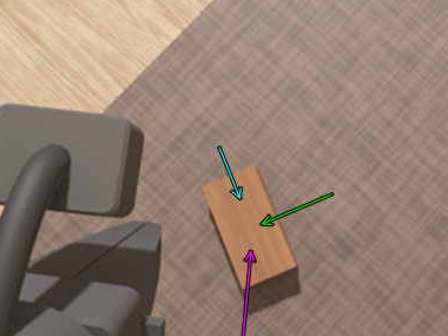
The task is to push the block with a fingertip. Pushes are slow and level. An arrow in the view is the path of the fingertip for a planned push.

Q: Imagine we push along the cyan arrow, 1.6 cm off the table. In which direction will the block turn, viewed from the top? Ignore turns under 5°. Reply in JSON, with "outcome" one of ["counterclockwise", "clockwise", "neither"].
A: {"outcome": "neither"}
